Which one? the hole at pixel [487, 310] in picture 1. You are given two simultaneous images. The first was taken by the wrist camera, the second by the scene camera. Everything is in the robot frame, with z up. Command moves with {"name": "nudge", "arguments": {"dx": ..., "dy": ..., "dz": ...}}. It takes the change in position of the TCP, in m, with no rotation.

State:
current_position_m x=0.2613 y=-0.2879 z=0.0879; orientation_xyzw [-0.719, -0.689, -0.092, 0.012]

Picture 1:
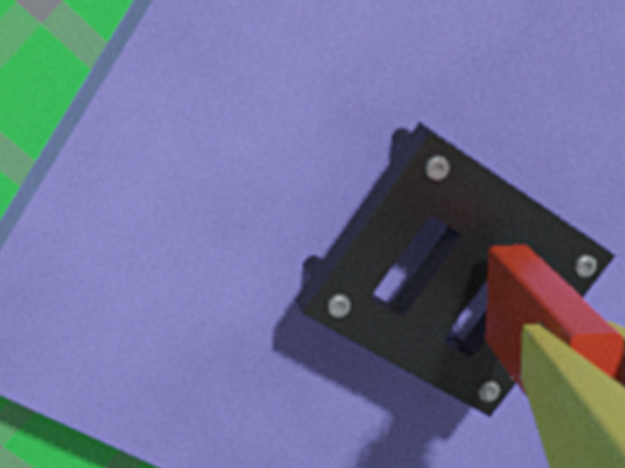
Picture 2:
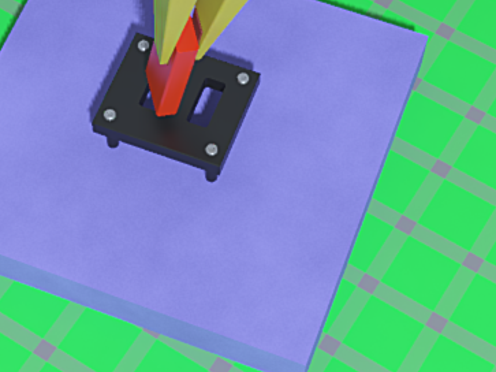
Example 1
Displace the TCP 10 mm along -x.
{"name": "nudge", "arguments": {"dx": -0.0100, "dy": 0.0000, "dz": 0.0000}}

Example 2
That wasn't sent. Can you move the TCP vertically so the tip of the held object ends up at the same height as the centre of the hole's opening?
{"name": "nudge", "arguments": {"dx": 0.0000, "dy": 0.0000, "dz": -0.0081}}
